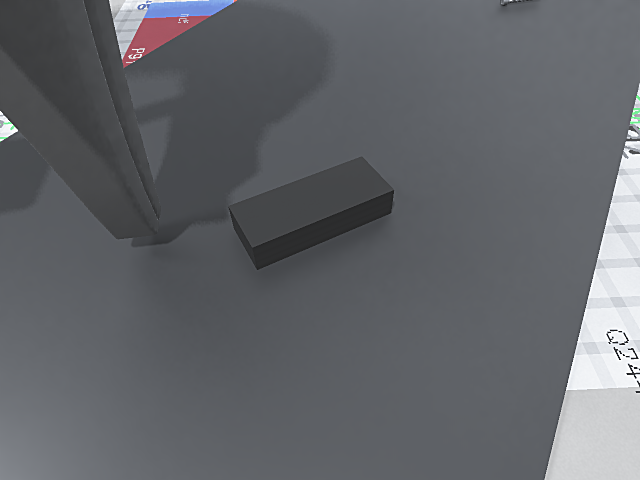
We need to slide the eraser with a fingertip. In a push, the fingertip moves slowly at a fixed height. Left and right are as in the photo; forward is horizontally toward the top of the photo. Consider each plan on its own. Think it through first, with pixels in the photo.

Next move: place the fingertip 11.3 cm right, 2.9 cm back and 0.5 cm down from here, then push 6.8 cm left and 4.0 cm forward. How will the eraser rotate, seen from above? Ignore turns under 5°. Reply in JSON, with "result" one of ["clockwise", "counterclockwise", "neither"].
Center of mass: (312, 209)
Path: (443, 289) to (259, 210)
Looking along the push, its line passes 0.9 cm left of the center of mass.
Pushing on the left turns it clockwise.
Answer: {"result": "clockwise"}

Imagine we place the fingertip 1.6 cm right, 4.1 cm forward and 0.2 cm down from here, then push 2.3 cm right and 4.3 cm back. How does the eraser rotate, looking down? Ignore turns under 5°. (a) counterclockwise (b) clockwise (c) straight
Center of mass: (312, 209)
Path: (200, 161) to (240, 231)
Looking along the push, its line passes 3.0 cm right of the center of mass.
Pushing on the right turns it counterclockwise.
Answer: a
